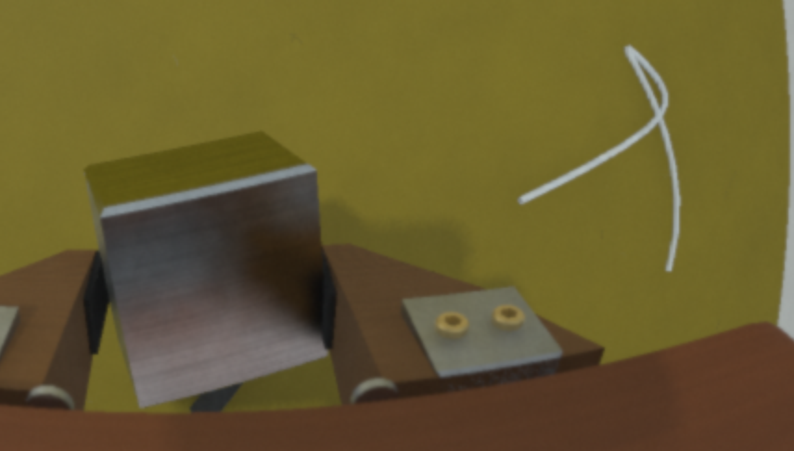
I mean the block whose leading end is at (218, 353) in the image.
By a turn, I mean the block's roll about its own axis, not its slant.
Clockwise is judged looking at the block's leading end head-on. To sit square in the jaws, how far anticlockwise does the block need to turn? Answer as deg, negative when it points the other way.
15.8
